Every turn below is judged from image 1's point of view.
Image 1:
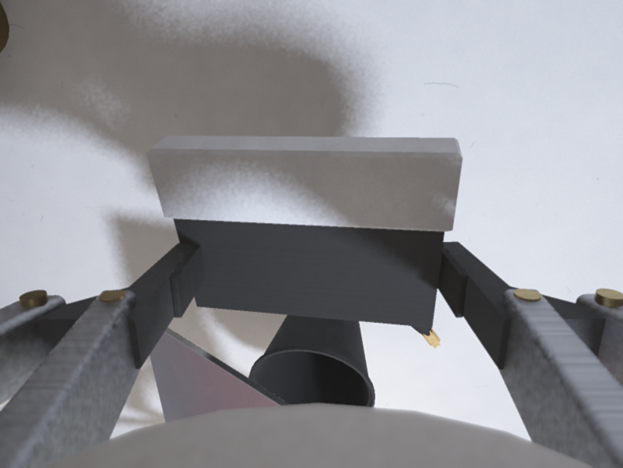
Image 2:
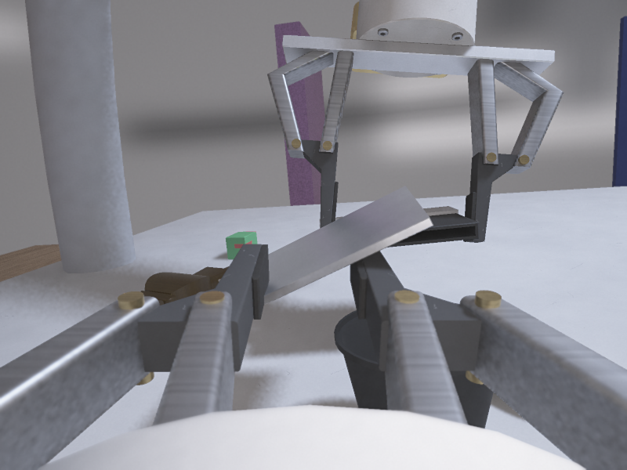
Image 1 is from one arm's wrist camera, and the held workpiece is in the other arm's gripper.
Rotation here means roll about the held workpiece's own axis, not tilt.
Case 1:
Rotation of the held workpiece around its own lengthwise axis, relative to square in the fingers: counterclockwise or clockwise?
clockwise
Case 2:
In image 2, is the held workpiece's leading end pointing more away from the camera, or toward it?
away
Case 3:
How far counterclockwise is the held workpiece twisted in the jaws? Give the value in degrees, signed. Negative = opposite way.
-28
